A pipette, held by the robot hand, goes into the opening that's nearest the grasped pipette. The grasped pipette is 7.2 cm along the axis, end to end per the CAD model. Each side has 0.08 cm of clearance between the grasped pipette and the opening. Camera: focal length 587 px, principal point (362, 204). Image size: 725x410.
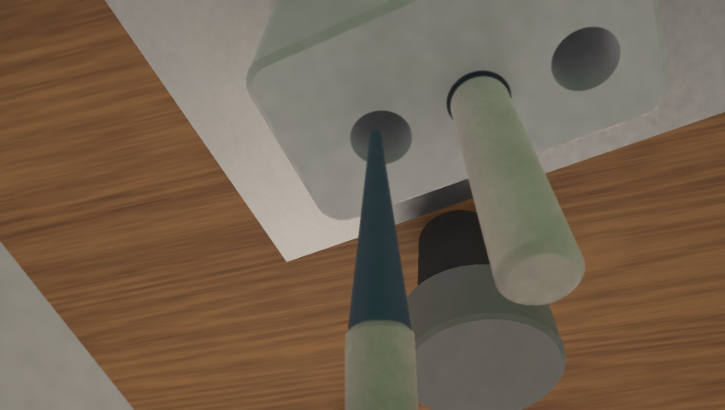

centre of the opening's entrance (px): (381, 138)
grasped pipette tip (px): (375, 132)
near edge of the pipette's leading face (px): (375, 129)
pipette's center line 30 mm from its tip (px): (379, 316)
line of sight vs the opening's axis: 30°
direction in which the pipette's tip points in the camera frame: [-0.01, -0.88, 0.47]
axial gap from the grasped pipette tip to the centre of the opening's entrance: 0.25 cm
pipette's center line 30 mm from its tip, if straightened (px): (379, 258)
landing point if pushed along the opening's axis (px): (375, 125)
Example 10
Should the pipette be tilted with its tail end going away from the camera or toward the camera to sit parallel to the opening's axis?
toward
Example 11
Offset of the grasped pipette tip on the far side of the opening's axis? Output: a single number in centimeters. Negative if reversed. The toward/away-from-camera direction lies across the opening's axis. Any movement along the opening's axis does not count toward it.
-0.25
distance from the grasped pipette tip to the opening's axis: 0.27 cm
